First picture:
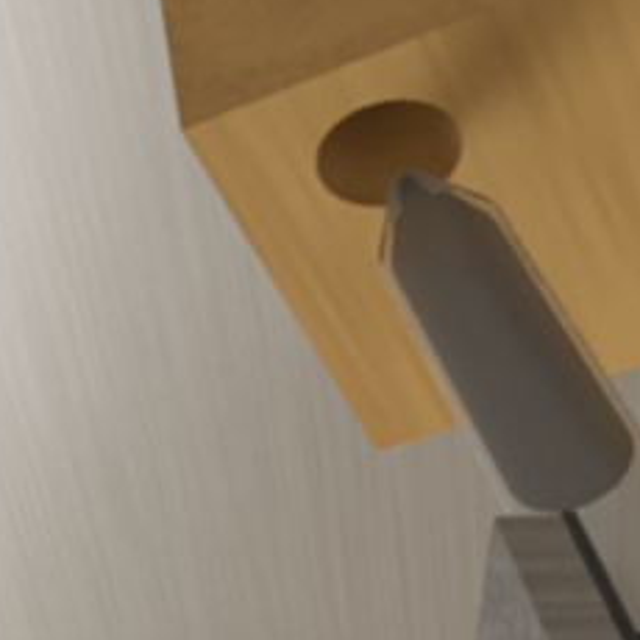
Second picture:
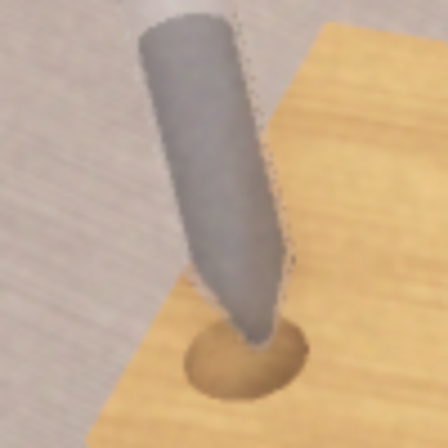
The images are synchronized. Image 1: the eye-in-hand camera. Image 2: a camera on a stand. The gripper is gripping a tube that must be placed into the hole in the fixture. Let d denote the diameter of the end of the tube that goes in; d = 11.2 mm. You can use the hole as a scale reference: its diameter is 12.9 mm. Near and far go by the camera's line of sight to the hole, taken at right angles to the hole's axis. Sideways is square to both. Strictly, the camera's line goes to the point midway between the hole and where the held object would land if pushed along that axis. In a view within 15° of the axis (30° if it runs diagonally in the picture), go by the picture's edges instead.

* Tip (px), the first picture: (405, 181)
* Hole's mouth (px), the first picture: (389, 154)
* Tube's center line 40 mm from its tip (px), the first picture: (583, 486)
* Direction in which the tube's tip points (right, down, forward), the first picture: [-0.11, -0.55, 0.83]
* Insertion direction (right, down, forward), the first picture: [-0.01, -0.69, 0.72]
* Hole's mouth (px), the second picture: (246, 356)
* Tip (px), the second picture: (261, 343)
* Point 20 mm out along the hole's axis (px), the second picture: (211, 221)
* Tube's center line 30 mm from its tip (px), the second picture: (201, 101)
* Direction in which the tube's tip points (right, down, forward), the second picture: [0.07, 0.81, 0.58]
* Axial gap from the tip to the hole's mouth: 1.9 mm
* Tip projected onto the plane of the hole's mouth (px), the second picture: (264, 356)
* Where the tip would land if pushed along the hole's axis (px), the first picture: (401, 166)
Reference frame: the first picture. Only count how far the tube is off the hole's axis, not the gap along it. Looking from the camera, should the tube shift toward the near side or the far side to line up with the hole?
Near side
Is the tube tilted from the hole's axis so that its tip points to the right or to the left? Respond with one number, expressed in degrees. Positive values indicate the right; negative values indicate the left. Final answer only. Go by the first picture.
-9
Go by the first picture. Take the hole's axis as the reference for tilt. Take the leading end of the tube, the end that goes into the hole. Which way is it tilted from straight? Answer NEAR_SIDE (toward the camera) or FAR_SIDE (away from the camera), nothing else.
FAR_SIDE
